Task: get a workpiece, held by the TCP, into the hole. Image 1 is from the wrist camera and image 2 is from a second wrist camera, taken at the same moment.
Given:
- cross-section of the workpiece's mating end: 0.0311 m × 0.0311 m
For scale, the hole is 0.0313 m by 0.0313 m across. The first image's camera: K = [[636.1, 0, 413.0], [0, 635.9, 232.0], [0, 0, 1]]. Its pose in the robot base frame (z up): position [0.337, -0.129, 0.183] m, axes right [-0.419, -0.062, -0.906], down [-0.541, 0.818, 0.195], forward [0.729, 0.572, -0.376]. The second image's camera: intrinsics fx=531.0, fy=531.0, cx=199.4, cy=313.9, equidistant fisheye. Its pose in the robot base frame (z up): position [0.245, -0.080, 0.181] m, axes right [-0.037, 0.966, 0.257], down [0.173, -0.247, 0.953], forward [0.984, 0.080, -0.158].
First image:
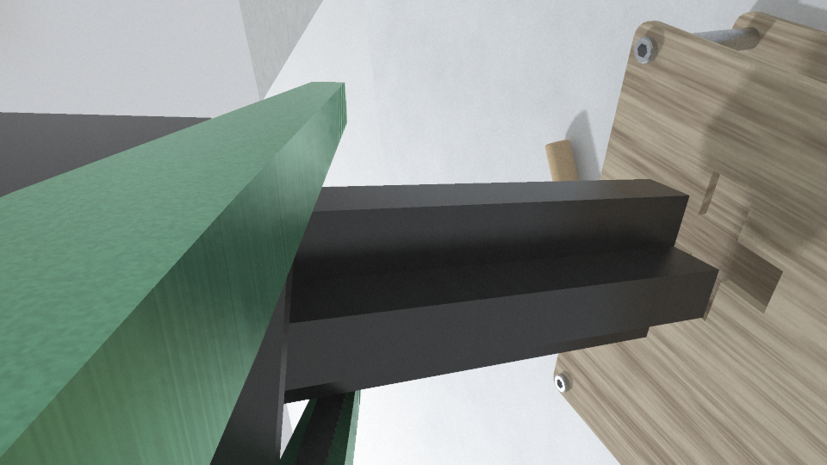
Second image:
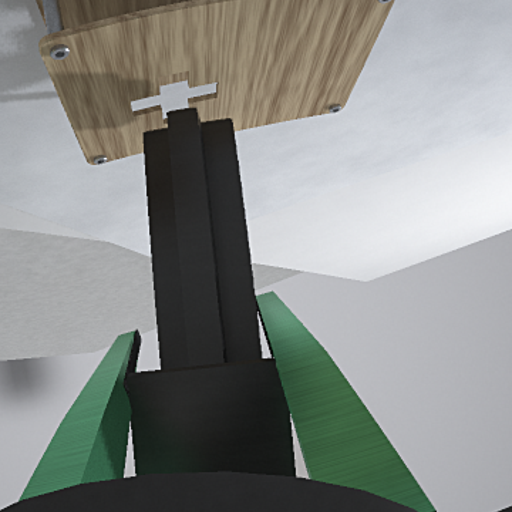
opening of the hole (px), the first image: (709, 248)
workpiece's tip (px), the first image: (652, 258)
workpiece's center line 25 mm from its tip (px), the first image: (557, 268)
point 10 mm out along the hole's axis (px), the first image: (672, 258)
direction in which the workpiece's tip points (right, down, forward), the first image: [0.88, -0.06, 0.46]
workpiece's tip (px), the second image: (189, 129)
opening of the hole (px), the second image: (175, 99)
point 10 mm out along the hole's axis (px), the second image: (182, 122)
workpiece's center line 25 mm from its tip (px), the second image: (195, 193)
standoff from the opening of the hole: 11.4 mm
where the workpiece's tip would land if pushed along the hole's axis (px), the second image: (181, 103)
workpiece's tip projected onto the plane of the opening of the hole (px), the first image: (693, 247)
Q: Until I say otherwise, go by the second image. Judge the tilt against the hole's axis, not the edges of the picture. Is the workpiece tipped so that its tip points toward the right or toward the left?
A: Its tip points toward the right.
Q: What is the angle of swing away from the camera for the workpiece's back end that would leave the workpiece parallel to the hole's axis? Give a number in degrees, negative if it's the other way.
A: 1
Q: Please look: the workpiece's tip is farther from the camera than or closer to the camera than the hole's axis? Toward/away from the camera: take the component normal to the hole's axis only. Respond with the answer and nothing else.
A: farther
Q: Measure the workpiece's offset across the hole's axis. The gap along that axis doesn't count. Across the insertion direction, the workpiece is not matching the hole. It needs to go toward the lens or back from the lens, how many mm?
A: Toward the lens, 3.8 mm.
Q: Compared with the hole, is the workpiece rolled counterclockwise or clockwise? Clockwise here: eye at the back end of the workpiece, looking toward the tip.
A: counterclockwise
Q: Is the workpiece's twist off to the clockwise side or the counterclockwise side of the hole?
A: counterclockwise
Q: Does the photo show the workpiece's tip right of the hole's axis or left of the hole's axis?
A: right
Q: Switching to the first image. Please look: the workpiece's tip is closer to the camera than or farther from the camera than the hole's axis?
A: farther
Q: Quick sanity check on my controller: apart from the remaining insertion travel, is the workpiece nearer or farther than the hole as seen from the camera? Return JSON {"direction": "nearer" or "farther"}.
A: {"direction": "farther"}
